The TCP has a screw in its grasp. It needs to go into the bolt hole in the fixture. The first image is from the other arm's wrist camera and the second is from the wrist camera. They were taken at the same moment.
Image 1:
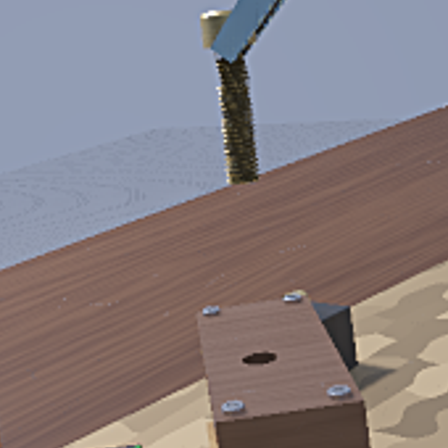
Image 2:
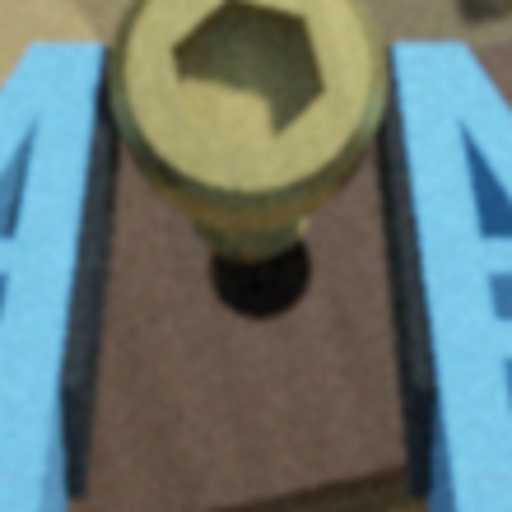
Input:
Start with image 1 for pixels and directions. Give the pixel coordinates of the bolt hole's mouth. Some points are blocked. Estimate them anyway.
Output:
(259, 358)

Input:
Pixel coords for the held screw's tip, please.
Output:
(243, 181)

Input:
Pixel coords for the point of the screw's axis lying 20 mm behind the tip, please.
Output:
(236, 113)

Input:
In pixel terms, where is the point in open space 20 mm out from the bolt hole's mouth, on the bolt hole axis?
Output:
(250, 295)

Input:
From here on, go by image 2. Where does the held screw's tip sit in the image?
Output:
(247, 198)

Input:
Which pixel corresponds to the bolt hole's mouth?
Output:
(260, 268)

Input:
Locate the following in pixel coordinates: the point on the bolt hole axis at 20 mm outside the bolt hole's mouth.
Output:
(254, 235)

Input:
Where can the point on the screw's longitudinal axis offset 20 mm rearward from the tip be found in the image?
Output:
(247, 156)

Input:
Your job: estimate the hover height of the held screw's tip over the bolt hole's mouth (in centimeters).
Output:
5.44

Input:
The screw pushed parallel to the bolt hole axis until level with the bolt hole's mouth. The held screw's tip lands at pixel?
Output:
(264, 297)

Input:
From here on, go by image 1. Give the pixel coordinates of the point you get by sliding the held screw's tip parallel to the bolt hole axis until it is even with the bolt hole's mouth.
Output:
(270, 357)

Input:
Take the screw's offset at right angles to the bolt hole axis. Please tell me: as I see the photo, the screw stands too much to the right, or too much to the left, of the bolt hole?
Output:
Too much to the right

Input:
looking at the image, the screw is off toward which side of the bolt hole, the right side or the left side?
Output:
the right side

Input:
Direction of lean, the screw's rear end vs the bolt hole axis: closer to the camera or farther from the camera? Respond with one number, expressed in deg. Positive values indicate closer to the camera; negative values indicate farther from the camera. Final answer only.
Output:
-1

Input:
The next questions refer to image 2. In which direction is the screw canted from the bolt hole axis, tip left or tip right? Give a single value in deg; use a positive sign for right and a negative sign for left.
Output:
-2

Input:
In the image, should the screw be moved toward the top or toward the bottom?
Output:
Top
